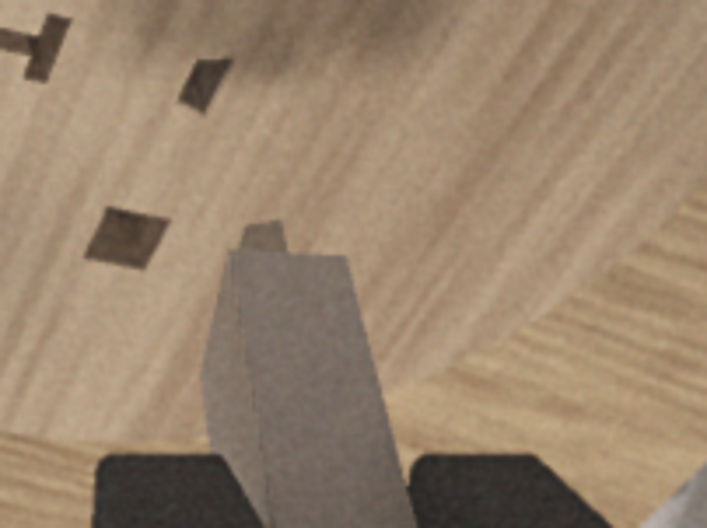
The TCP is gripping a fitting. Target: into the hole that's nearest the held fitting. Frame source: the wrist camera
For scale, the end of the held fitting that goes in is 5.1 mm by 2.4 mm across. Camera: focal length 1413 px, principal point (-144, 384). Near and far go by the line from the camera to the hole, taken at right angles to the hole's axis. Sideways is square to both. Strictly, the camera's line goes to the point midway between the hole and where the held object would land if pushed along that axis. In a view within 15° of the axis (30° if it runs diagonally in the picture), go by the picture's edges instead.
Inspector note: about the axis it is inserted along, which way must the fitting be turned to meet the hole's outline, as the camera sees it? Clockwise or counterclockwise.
clockwise

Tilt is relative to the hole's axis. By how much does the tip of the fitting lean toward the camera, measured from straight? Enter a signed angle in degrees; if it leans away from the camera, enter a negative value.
-3.0°
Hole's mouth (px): (203, 85)
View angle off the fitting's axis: 38.7 degrees
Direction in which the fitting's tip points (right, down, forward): [0.09, -0.69, 0.72]

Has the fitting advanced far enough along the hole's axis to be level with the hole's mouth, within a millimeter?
No
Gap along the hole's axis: 21 mm
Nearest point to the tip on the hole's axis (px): (256, 246)
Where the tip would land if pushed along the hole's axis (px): (202, 84)
